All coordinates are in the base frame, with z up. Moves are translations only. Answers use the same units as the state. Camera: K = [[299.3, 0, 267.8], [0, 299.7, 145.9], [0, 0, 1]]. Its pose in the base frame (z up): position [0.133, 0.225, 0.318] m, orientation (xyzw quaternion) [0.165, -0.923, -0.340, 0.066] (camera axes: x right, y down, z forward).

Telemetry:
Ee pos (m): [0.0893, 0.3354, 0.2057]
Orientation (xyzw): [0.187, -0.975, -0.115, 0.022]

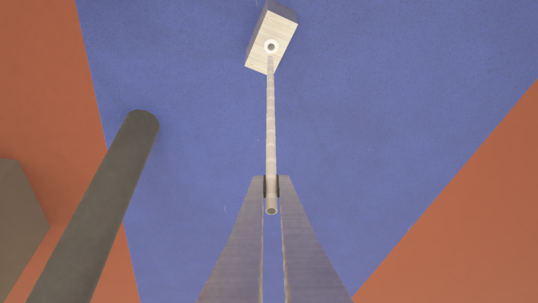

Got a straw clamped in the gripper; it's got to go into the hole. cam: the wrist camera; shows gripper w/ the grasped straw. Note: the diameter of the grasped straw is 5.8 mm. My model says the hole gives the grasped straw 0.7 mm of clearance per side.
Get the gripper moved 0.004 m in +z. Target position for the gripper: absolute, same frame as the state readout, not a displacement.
[0.0893, 0.3354, 0.2097]

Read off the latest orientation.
[0.187, -0.975, -0.115, 0.022]
